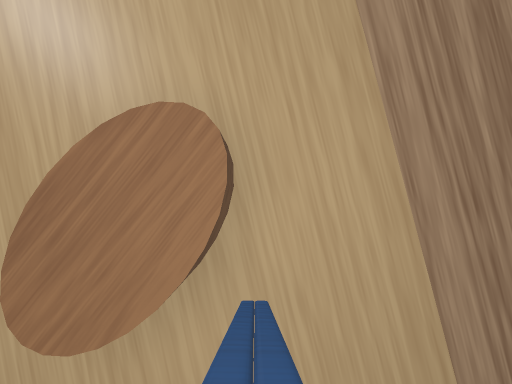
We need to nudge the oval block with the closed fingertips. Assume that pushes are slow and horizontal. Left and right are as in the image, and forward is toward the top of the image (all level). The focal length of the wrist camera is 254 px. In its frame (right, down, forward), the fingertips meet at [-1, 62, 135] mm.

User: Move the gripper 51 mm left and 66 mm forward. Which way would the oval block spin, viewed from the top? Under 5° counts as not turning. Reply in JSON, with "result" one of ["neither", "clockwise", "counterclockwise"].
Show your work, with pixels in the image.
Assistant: The push goes from [254, 308] to [161, 183].
In the image, it goes mostly up.
The center of mass is at [133, 223]. Projected to the push's height, it's at [125, 224].
The push's line passes right of the center of mass.
Pushing up, right of the center of mass, turns it counterclockwise.
Answer: {"result": "counterclockwise"}

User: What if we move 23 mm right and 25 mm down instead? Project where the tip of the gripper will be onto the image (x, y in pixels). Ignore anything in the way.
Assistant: [290, 291]

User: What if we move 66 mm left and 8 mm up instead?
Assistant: [123, 314]

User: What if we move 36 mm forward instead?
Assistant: [254, 240]
